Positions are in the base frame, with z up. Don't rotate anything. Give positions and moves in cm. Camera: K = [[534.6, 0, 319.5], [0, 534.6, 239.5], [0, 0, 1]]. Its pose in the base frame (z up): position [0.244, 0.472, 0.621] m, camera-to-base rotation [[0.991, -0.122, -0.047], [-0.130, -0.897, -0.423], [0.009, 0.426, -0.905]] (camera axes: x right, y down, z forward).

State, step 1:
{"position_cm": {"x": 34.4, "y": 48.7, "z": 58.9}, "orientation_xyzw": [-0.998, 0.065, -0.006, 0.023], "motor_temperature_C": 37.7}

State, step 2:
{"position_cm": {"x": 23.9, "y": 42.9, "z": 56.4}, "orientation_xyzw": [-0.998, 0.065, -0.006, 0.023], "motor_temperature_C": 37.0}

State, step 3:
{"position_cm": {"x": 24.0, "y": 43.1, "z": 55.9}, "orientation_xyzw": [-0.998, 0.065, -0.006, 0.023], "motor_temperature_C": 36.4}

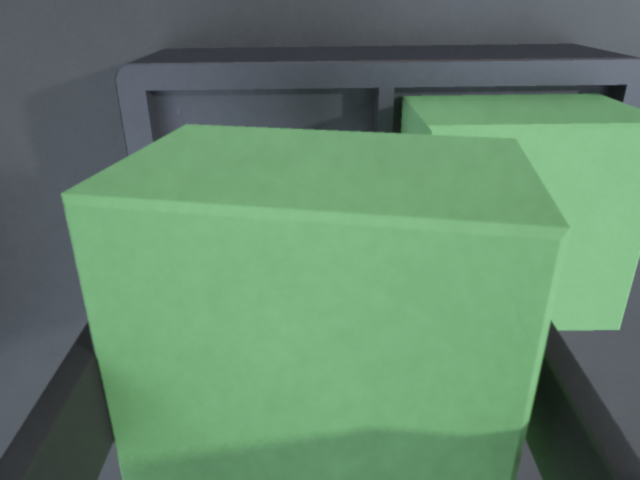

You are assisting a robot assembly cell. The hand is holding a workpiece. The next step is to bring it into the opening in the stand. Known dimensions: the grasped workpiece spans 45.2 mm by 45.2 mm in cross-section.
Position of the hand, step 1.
{"x": 34.4, "y": 48.7, "z": 58.9}
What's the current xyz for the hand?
{"x": 24.0, "y": 43.1, "z": 55.9}
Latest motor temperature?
36.4 C
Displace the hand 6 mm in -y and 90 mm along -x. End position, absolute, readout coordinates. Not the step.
{"x": 15.0, "y": 42.5, "z": 55.9}
